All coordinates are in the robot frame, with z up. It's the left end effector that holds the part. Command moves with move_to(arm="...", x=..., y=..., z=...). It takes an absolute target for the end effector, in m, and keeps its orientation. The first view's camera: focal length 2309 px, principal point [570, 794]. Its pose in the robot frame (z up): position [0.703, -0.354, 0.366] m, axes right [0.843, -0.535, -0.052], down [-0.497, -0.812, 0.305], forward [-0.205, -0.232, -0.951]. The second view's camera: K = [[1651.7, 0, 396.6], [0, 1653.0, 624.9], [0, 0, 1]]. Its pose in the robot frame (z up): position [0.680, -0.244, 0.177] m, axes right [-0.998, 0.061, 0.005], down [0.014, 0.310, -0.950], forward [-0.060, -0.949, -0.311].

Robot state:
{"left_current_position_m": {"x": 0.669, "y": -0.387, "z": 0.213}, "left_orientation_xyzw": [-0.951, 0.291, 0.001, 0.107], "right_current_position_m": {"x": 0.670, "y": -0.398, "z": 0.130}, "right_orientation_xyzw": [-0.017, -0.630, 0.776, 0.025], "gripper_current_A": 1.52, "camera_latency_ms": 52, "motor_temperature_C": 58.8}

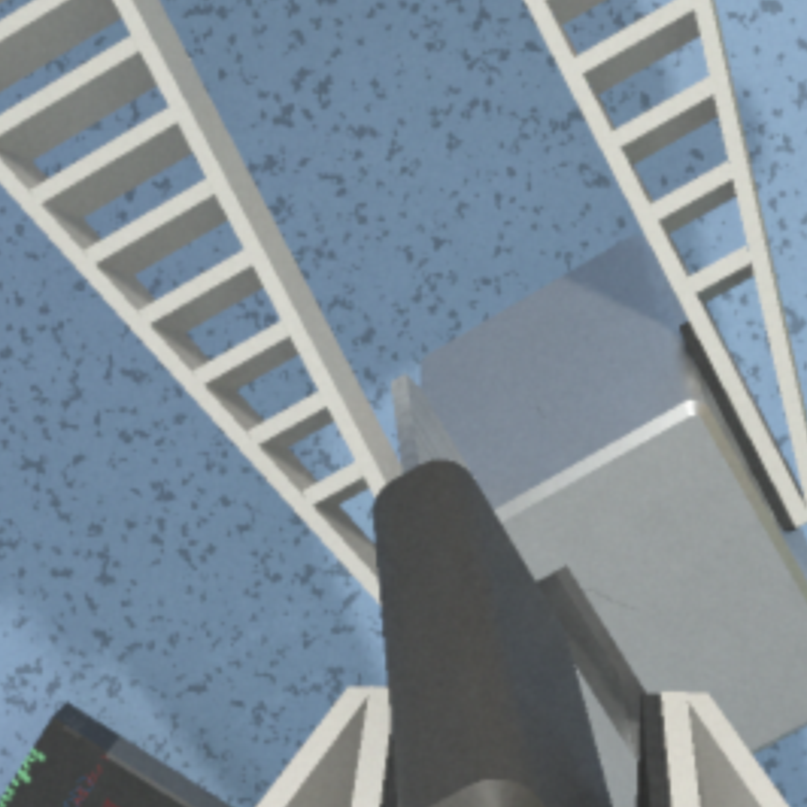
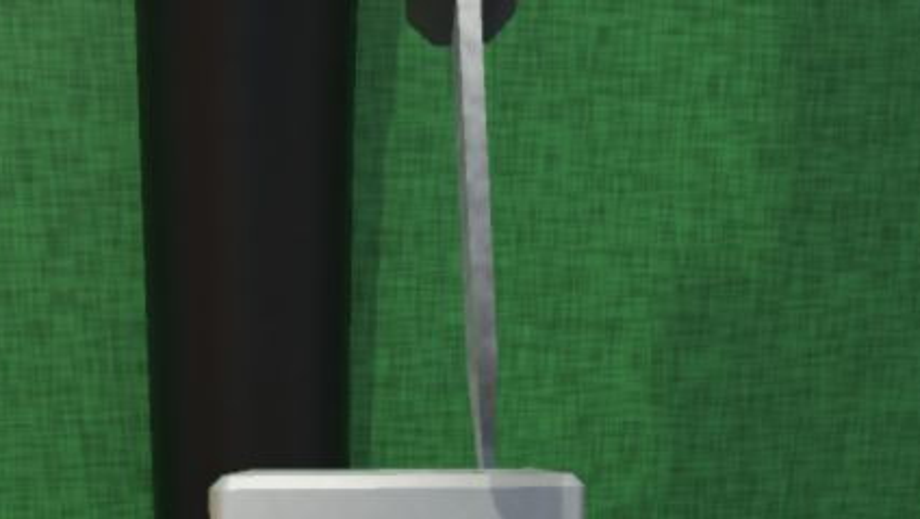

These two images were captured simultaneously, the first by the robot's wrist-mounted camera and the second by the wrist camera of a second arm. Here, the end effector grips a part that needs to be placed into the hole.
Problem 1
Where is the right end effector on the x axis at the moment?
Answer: 0.670
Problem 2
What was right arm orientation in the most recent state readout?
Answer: [-0.017, -0.630, 0.776, 0.025]
